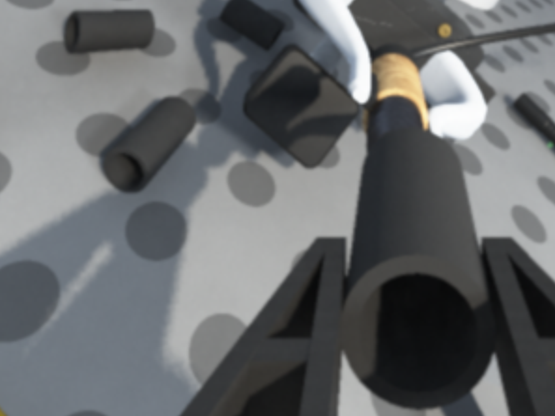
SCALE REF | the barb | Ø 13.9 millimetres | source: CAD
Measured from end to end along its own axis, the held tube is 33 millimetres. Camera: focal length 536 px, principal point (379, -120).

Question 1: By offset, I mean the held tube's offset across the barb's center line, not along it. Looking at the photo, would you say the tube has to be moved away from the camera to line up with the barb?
Yes

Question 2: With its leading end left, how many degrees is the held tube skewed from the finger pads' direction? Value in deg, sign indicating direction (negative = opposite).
-2

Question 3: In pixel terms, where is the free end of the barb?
(397, 154)

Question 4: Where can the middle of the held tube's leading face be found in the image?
(412, 177)

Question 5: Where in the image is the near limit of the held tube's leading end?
(407, 126)

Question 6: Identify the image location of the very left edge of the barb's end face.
(372, 156)

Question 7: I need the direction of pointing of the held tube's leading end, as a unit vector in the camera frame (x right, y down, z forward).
[0.04, 0.00, 1.00]

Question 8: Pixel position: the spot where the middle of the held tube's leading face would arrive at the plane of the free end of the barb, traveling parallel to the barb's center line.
(406, 128)
